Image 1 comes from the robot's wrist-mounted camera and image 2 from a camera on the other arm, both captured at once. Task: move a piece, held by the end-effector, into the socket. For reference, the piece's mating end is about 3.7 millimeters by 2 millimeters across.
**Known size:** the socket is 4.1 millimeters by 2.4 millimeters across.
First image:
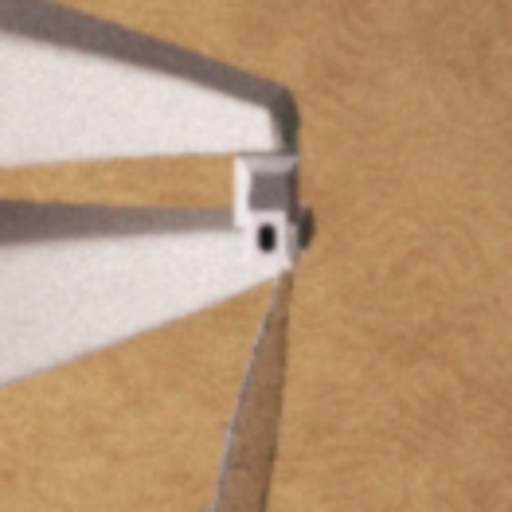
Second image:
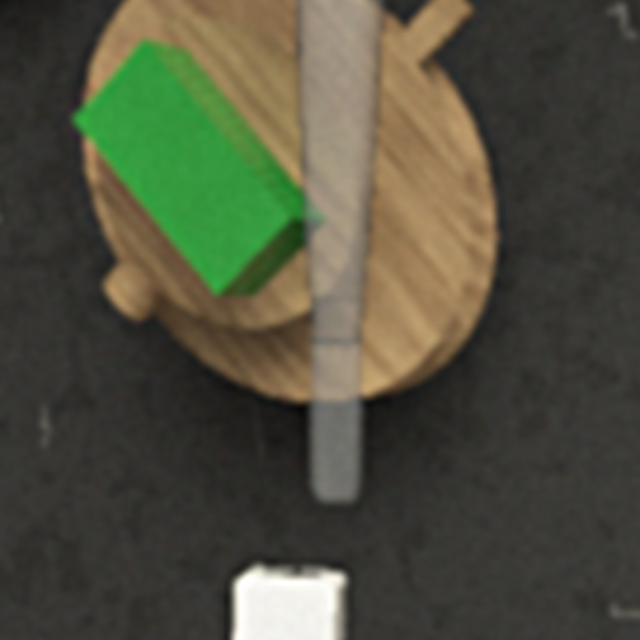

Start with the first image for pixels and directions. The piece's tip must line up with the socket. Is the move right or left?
left
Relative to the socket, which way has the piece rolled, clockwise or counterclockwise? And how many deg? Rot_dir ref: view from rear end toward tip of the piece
Hard to tell from this view: probably between 19.0° clockwise and 12.0° counterclockwise. A closer look or another angle would help.
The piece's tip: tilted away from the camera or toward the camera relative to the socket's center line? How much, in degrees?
away, 1.2°
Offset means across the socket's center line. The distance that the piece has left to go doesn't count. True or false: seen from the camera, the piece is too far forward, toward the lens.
False
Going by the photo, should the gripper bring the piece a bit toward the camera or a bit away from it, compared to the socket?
A bit toward the camera, 2.5 mm.
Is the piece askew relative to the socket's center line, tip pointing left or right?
right
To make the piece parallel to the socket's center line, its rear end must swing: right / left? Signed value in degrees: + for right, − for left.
+5.1
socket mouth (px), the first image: (267, 238)
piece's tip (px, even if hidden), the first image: (285, 276)
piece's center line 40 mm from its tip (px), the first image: (251, 448)
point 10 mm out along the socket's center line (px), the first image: (266, 274)
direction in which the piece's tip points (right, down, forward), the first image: [0.09, -0.59, 0.80]
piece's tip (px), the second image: (335, 499)
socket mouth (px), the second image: (292, 575)
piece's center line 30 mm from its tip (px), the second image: (339, 49)
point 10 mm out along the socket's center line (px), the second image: (297, 433)
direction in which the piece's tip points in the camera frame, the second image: [-0.02, 0.93, 0.36]
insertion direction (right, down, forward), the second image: [-0.05, 0.96, 0.28]
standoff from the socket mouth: 5.3 mm
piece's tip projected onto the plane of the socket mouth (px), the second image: (332, 573)
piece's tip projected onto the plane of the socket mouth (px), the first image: (285, 256)
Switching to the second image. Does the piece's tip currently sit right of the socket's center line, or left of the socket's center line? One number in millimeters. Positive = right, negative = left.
+2.9
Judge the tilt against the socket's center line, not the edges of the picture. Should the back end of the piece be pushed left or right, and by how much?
Right, 2.0°
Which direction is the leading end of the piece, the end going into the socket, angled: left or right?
right
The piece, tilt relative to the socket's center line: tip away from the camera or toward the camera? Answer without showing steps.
away
